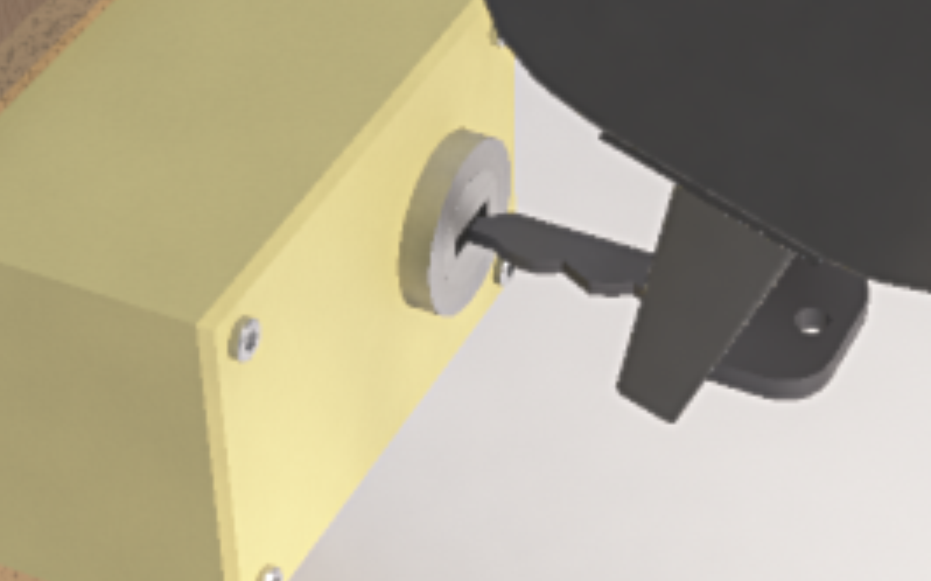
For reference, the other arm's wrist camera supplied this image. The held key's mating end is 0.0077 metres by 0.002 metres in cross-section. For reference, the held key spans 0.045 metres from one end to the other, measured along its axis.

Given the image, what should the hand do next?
Shift the held key 0.6 mm towards the camera. Then guide it straight in.
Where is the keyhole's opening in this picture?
[471, 228]
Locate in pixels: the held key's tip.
[473, 230]
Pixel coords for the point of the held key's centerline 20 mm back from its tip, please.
[634, 277]
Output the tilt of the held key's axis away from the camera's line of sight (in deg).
69.5
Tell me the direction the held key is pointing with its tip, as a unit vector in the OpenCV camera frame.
[-0.90, -0.29, 0.33]
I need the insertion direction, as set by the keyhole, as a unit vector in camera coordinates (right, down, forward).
[-0.90, -0.29, 0.33]
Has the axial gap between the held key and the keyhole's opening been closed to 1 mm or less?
yes
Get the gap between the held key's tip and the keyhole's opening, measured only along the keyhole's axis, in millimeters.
0.1
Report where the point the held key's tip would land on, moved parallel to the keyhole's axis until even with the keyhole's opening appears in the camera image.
[472, 229]
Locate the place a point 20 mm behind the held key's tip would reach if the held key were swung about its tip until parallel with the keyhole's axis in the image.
[634, 277]
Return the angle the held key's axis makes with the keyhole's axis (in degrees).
0.0
